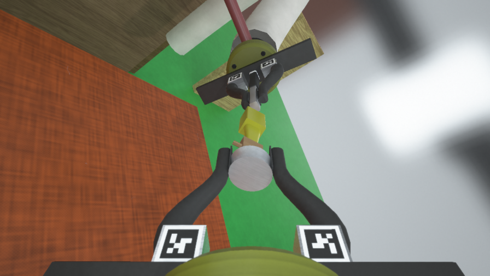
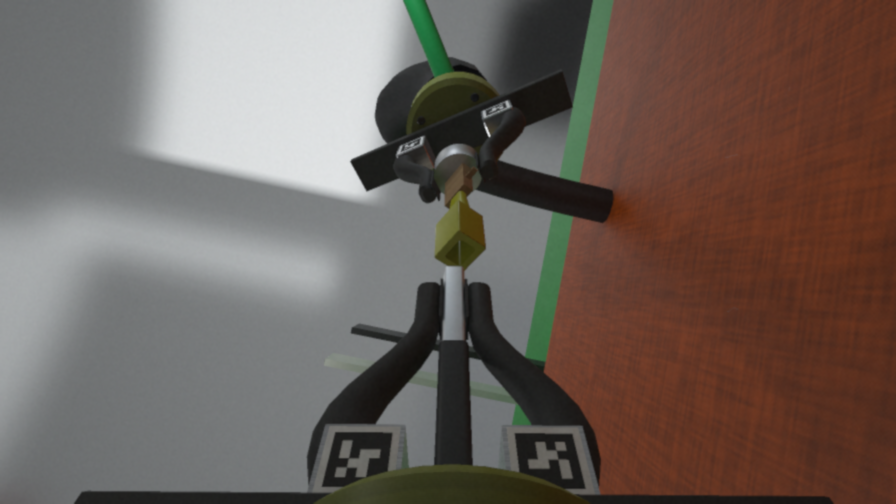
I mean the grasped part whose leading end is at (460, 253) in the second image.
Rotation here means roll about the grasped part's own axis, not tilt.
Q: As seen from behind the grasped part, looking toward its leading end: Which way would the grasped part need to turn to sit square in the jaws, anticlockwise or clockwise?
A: Anticlockwise
